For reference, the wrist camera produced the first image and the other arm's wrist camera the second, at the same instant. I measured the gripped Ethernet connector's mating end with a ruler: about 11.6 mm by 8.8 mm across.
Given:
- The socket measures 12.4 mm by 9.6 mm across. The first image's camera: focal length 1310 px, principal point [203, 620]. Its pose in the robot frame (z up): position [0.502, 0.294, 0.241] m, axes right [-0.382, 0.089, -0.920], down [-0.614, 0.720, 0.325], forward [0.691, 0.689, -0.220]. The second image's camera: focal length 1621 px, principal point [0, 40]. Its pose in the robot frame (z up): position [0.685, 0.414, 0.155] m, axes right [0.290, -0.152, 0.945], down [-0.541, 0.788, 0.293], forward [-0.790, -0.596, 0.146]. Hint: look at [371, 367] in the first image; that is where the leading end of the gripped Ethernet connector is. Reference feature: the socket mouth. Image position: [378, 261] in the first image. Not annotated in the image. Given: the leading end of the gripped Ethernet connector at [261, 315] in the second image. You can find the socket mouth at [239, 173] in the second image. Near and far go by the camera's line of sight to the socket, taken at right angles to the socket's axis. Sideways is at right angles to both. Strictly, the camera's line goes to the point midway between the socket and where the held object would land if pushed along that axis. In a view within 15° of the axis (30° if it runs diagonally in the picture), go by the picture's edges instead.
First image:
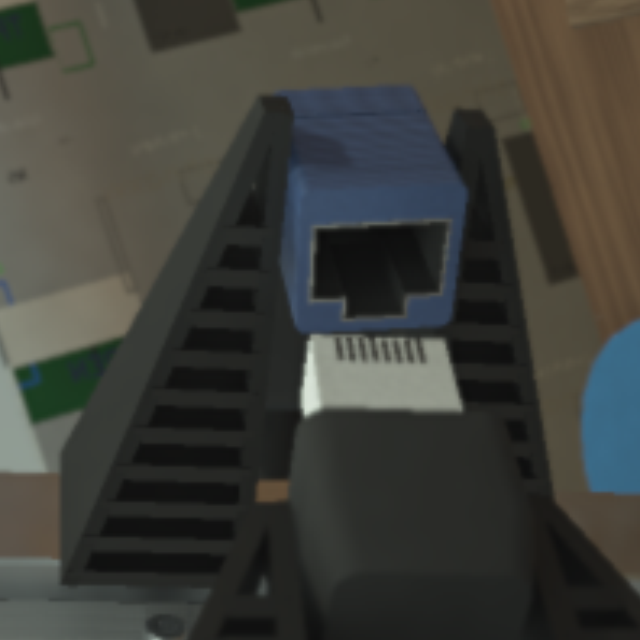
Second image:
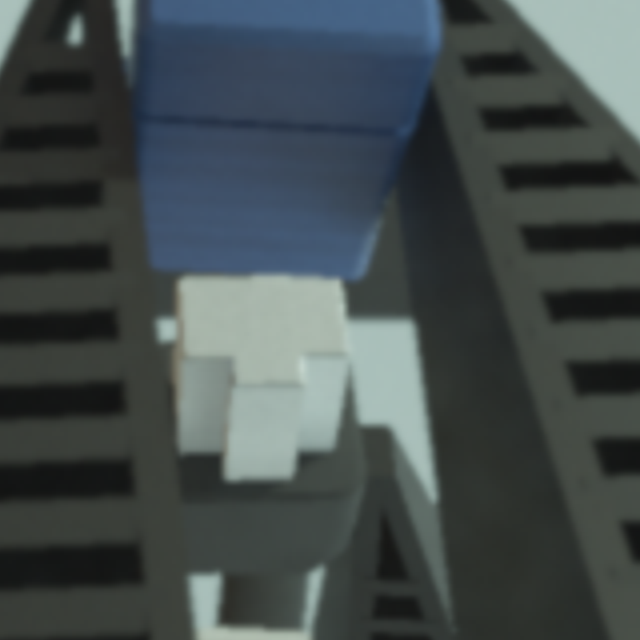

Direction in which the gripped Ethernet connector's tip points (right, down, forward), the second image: [-0.07, -0.64, -0.77]
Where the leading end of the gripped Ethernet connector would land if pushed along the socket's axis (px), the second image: [286, 212]
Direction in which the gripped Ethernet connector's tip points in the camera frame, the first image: [-0.02, -0.71, 0.70]
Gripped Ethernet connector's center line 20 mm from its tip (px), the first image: [399, 516]
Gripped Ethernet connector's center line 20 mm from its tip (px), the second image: [249, 441]
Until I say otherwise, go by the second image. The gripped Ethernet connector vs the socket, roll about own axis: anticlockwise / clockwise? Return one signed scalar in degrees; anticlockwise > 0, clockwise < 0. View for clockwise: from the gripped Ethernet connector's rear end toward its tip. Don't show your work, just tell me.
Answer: -4.0
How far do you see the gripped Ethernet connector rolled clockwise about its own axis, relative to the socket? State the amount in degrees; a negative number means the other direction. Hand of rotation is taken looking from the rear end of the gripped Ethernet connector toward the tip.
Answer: 4.0
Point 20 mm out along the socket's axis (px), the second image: [212, 318]
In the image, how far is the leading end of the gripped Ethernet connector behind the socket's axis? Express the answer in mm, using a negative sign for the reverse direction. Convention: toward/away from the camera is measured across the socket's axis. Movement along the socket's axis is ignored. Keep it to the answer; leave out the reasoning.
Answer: -2
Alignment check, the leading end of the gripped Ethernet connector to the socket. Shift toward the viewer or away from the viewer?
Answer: Away
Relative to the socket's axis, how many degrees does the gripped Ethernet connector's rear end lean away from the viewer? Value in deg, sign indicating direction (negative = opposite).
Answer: -1.4
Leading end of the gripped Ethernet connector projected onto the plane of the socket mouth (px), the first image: [345, 288]
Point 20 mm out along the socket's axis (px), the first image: [421, 377]
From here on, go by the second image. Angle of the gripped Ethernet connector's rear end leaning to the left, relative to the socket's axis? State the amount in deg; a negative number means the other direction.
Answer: -3.9
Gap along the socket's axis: 14 mm
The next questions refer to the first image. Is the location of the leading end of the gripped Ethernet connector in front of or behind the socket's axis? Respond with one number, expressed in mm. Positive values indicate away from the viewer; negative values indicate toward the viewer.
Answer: 1
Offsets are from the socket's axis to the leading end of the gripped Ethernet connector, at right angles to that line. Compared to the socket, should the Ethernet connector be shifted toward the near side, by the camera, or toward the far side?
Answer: Toward the near side, 1 mm.
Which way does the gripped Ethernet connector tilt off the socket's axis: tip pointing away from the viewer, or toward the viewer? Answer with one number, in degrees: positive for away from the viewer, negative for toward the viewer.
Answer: -0.7
